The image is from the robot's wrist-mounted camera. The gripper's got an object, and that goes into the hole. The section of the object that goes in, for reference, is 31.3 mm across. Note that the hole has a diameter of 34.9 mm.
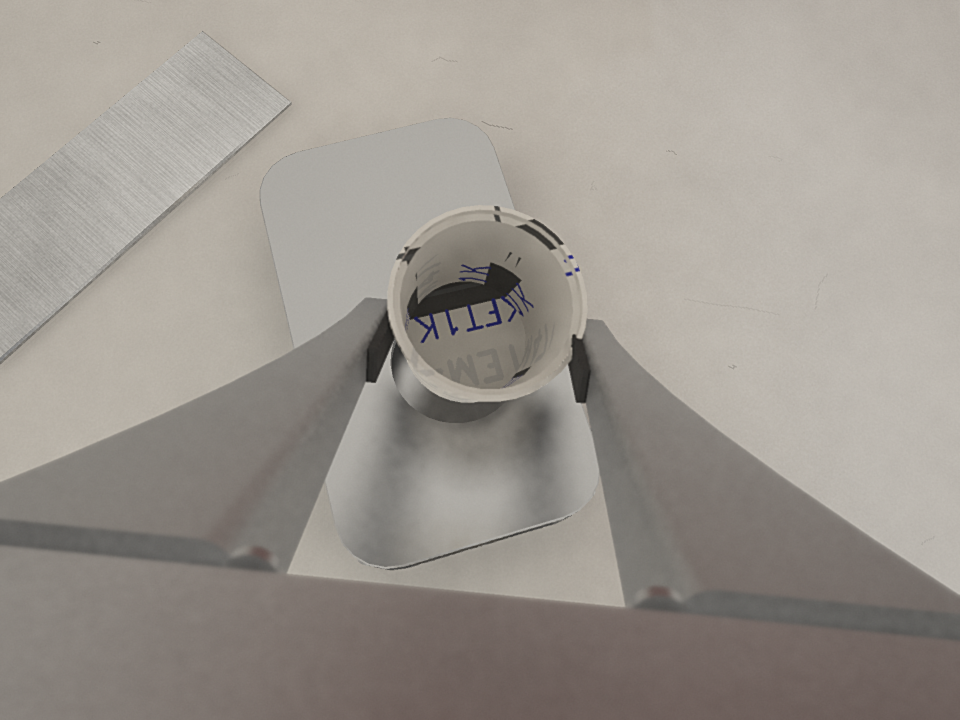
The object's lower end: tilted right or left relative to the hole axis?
Left

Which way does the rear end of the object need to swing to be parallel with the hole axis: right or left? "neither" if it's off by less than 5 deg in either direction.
Left

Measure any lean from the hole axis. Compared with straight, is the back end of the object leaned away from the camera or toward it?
Toward the camera

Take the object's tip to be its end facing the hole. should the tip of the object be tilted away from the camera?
no

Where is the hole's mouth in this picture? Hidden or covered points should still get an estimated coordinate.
x=456, y=358

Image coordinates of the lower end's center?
x=466, y=339

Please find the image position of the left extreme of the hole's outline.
x=390, y=358

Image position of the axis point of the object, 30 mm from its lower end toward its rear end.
x=485, y=306

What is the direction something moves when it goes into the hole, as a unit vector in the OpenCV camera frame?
[-0.02, 0.30, 0.95]

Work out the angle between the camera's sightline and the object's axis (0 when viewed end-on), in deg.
15 deg

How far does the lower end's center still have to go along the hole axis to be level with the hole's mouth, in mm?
16.1 mm

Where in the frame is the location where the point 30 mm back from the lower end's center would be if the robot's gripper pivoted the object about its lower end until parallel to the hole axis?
x=468, y=293

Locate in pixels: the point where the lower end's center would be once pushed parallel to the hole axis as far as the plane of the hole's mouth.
x=465, y=358
